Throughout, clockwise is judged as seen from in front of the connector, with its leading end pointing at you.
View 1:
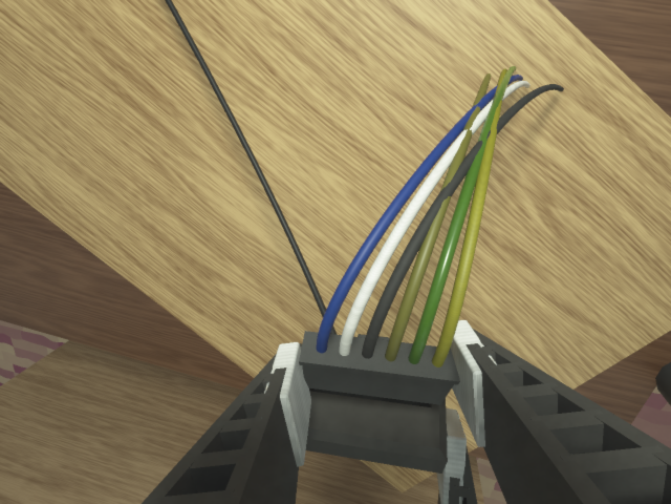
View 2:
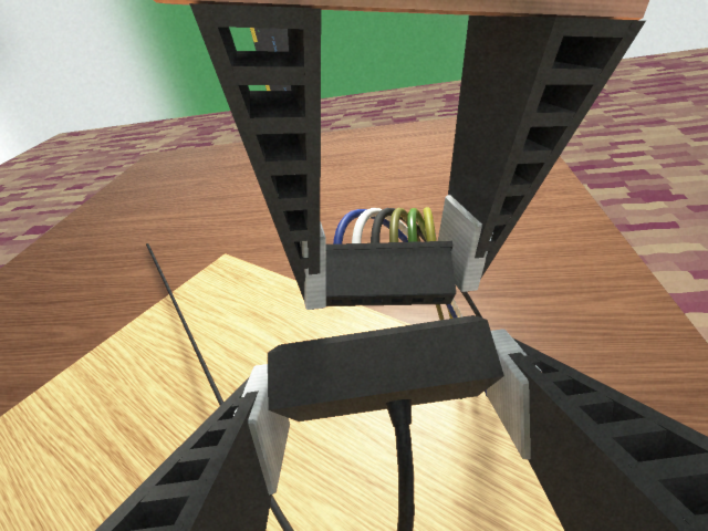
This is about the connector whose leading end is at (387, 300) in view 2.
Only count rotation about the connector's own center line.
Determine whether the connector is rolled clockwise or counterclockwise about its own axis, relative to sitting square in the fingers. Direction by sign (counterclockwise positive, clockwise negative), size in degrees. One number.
11
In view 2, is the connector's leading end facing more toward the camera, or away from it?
toward
